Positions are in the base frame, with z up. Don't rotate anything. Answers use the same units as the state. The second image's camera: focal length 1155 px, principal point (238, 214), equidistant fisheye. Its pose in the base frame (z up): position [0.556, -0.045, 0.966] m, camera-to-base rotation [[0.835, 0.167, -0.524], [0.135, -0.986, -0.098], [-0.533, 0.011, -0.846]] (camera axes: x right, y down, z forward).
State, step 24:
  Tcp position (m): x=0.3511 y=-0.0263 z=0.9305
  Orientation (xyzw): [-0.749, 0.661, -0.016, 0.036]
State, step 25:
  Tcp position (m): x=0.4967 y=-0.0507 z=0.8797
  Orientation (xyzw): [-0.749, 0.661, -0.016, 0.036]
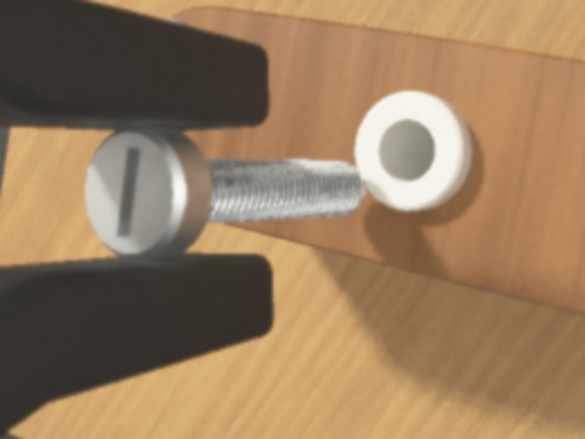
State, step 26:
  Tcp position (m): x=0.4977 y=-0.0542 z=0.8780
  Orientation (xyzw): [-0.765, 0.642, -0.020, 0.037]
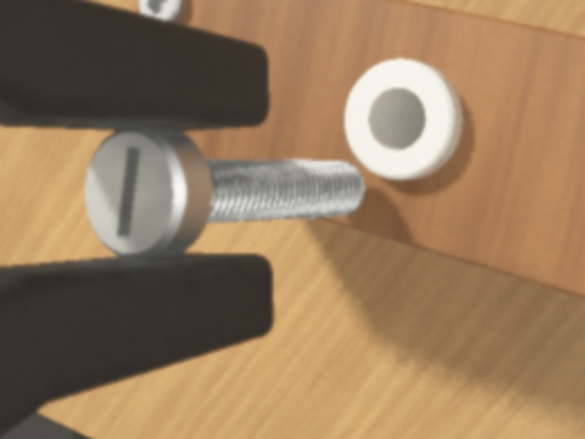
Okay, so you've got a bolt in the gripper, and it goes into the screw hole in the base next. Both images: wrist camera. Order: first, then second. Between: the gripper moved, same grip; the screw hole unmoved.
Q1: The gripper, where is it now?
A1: x=0.4977 y=-0.0542 z=0.8780
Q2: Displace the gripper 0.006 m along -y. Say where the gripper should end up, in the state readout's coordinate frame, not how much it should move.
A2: x=0.4977 y=-0.0602 z=0.8780
